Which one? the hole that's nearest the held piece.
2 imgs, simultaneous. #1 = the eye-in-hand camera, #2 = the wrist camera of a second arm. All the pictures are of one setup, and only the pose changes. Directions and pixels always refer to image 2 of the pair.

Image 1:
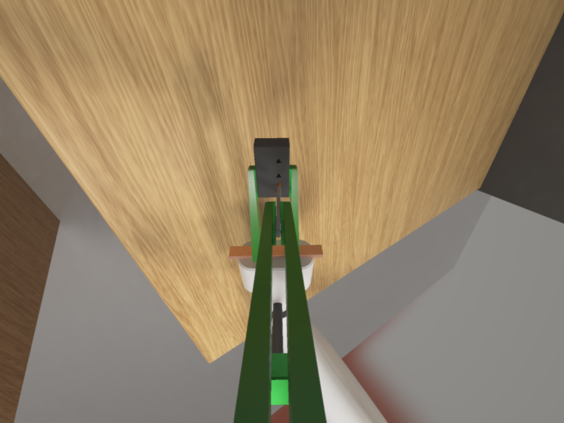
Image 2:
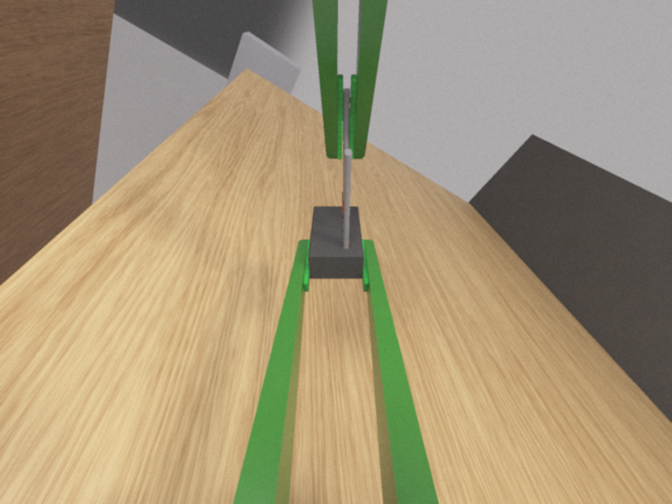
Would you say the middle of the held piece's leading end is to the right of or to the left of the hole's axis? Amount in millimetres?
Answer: 0.0 mm

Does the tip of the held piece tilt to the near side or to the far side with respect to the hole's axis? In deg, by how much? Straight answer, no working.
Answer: 0°
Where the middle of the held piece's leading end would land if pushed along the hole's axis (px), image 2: (345, 229)

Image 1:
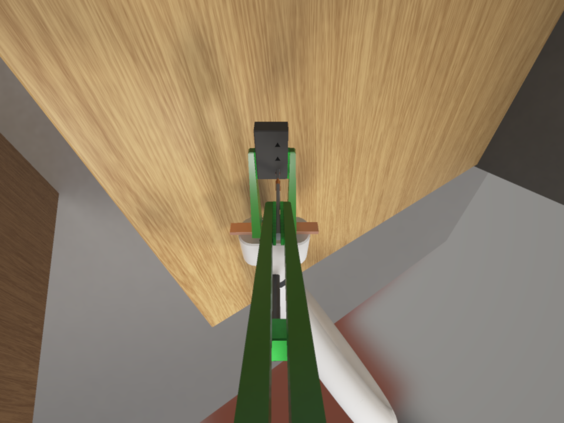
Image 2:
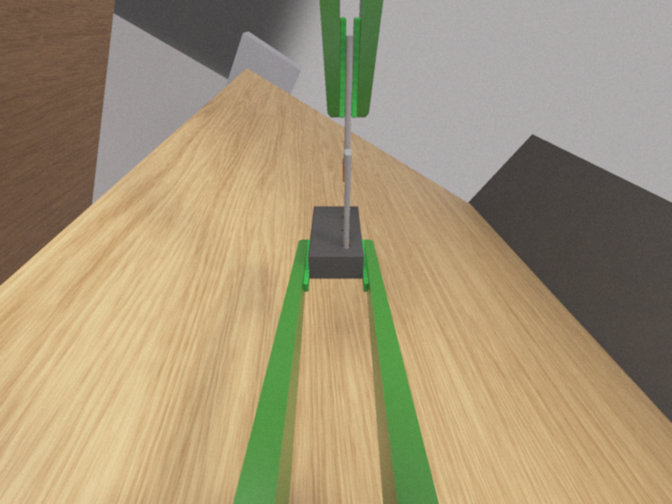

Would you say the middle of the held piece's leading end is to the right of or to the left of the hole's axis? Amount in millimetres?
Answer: 0.0 mm

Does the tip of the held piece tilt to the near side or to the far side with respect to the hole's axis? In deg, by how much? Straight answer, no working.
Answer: 0°
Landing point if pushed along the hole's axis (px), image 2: (345, 229)

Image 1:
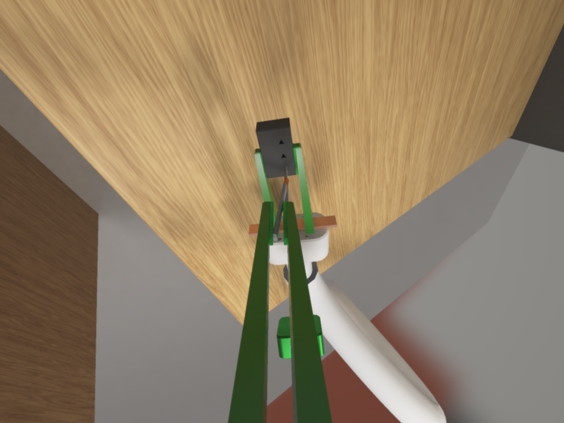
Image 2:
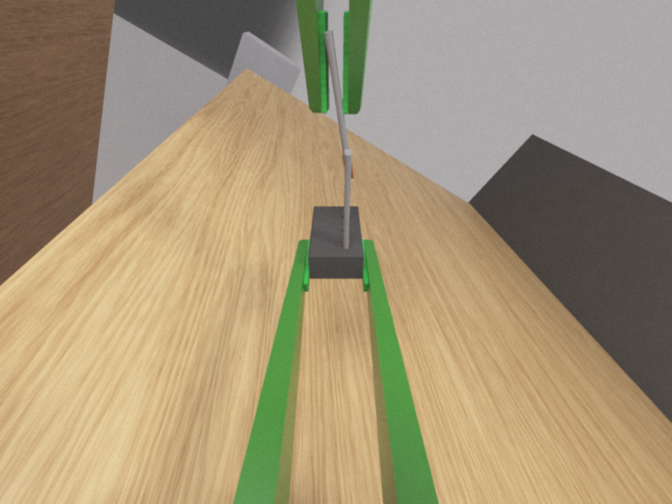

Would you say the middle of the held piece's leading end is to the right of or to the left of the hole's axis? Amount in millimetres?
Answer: Right, 1.7 mm

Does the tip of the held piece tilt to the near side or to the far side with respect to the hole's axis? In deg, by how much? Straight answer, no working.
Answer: Far side, 1°
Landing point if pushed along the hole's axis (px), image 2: (348, 230)

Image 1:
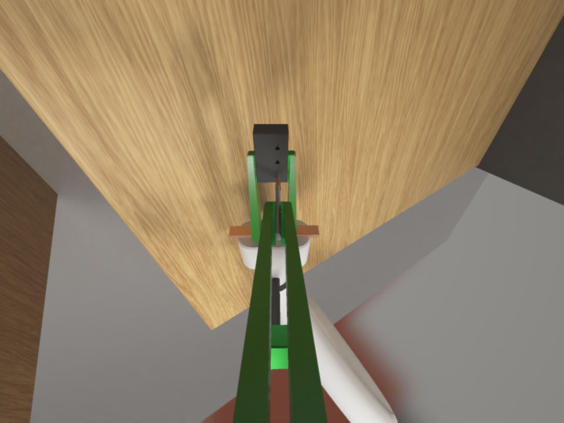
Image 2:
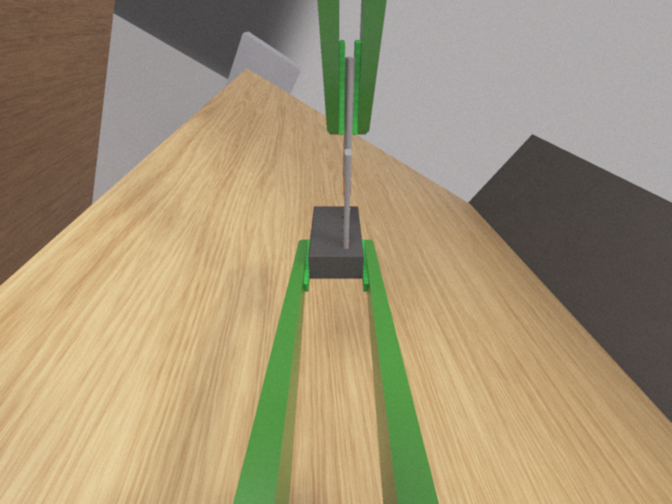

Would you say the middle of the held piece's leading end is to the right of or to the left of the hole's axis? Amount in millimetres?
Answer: Right, 0.2 mm

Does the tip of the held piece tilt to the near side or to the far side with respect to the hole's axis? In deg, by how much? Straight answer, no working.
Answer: 0°
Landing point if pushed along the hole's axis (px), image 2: (345, 230)
